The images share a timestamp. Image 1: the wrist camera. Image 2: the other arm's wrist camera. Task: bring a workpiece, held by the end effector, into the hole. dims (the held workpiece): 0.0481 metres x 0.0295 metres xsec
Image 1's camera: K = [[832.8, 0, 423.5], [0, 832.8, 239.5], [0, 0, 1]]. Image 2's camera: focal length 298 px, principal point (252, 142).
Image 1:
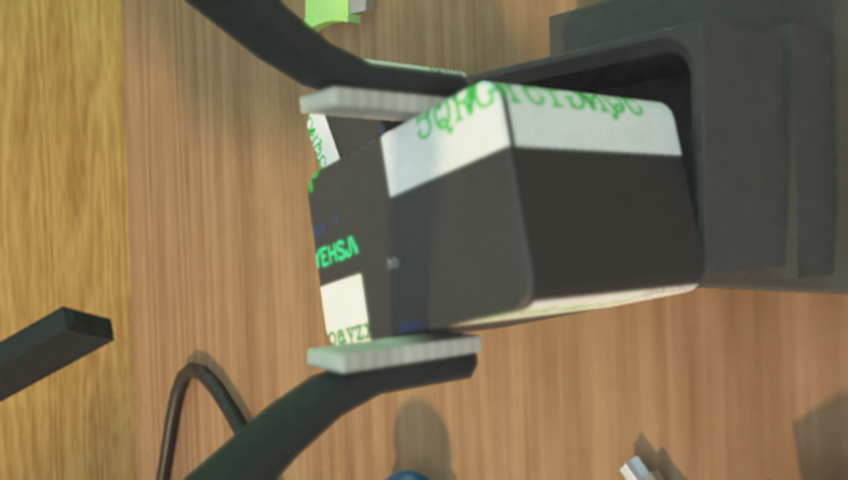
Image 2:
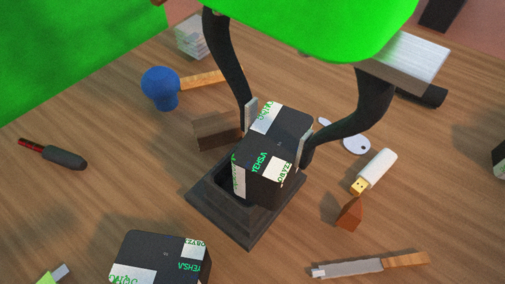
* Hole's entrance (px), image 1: (561, 161)
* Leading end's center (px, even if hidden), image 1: (571, 225)
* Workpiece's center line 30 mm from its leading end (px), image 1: (434, 229)
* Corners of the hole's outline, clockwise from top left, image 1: (465, 92), (682, 45), (687, 250), (469, 249)
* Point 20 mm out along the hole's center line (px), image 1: (475, 157)
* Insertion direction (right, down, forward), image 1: [0.78, -0.03, 0.62]
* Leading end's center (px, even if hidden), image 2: (270, 171)
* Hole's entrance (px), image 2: (254, 165)
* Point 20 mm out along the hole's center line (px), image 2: (254, 147)
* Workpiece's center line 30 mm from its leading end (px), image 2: (273, 144)
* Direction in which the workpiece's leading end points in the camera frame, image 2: [-0.01, 0.59, 0.81]
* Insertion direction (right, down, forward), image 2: [-0.01, 0.59, 0.81]
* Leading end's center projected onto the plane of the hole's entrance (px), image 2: (270, 172)
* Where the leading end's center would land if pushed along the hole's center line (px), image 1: (574, 225)
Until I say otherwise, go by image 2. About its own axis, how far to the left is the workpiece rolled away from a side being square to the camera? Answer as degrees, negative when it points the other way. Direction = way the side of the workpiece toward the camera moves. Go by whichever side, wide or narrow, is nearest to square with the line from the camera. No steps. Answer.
19
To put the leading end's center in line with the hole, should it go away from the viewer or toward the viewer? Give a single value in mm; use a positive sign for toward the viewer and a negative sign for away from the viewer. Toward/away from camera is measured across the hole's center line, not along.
-4.2
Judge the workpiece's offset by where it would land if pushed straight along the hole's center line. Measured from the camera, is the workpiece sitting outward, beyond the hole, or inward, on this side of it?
Inward
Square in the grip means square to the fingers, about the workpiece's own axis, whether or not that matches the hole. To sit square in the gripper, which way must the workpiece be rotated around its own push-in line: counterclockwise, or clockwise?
It must be rotated clockwise, by 12 degrees.
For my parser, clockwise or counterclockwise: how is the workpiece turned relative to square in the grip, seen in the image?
counterclockwise
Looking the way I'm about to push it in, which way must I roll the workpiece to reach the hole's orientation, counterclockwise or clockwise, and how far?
Clockwise, 12°.
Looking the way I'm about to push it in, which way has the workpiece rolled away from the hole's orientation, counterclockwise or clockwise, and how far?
Counterclockwise, 12°.
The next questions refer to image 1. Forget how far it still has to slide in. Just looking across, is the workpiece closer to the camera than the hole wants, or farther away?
closer
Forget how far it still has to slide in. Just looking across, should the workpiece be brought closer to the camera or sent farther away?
farther away
